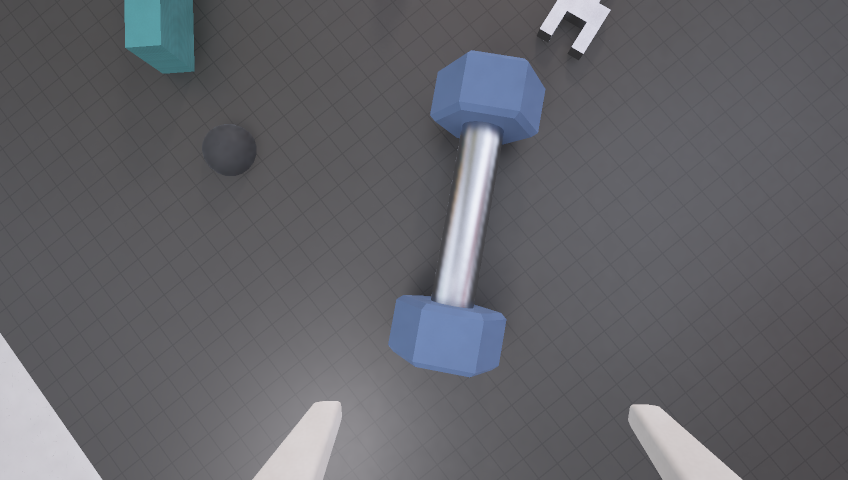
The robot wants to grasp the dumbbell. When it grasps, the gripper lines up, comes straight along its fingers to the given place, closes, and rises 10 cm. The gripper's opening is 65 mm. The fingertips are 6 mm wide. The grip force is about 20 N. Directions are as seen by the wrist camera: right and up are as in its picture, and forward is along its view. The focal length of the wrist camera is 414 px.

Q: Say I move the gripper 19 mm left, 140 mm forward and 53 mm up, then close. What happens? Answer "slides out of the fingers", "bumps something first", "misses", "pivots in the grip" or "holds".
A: bumps something first

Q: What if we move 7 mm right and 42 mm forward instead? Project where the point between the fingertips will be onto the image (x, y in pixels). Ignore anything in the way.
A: (487, 358)

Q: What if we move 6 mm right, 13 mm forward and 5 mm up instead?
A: (501, 370)
